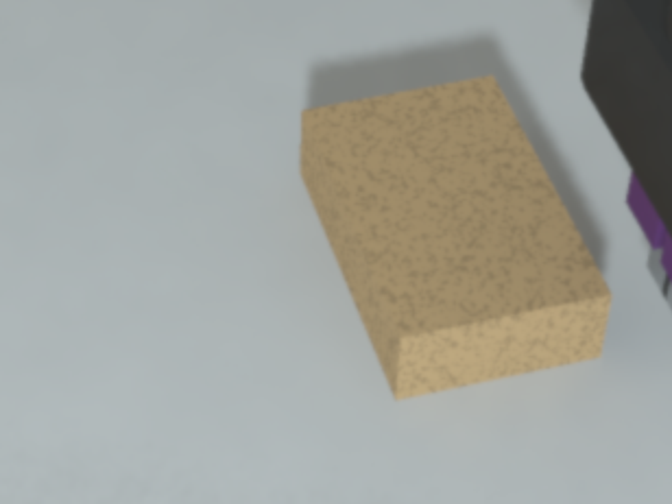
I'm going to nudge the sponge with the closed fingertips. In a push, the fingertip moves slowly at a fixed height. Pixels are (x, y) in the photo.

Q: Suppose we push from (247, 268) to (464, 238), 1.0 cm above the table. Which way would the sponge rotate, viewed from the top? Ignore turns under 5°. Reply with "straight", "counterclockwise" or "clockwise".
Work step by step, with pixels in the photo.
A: In the photo, it goes mostly right.
The center of mass is at (446, 230). Projected to the push's height, it's at (445, 240).
The push's line passes through the center of mass.
Pushing right, through the center of mass, slides it with almost no turn.
Answer: straight
